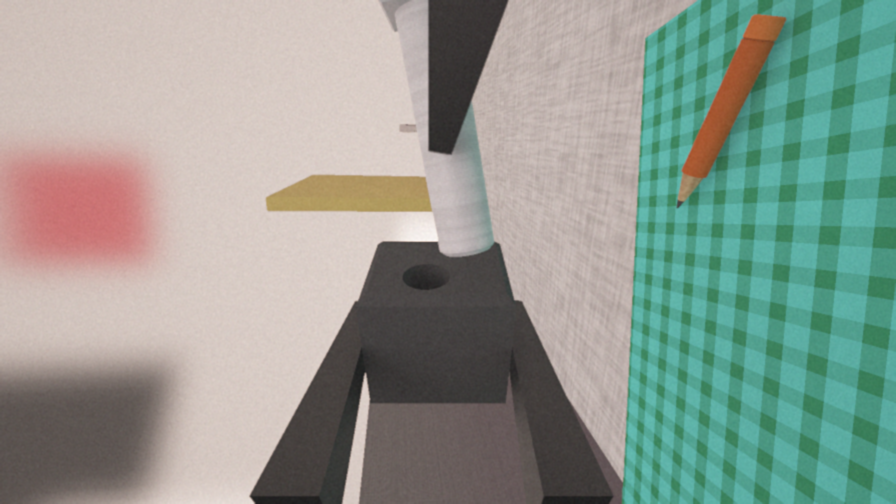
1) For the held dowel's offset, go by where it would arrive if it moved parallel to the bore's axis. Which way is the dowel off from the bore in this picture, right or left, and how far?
Right, 9.8 mm

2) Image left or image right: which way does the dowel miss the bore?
Image right

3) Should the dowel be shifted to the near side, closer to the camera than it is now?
No

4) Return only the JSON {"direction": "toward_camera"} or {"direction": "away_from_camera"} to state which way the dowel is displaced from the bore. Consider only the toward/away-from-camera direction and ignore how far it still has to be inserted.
{"direction": "toward_camera"}

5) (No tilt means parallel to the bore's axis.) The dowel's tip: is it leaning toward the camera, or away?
toward

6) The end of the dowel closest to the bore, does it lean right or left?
It leans right.

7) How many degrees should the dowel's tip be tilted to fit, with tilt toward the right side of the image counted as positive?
-10°
